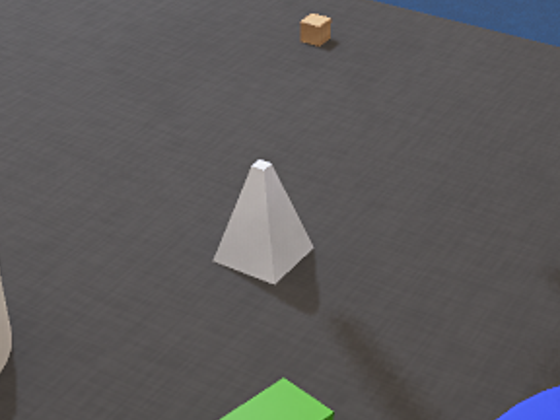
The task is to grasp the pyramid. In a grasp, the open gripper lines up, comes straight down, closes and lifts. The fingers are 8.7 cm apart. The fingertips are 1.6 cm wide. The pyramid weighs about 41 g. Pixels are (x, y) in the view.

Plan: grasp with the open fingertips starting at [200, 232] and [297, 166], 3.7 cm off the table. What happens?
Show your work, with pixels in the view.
Way in: clear.
The fingers overlap it by 2.5 cm from their tips.
Width at the pads: 2.2 cm
Once gripped, the pads press on it about 15° from head-on.
Weight: about 41 g
Center of mass: [263, 228], 0.6 cm horizontally from the middle of where it's gripped
The pads can hold that.
Answer: It's held firmly, and lifts cleanly.
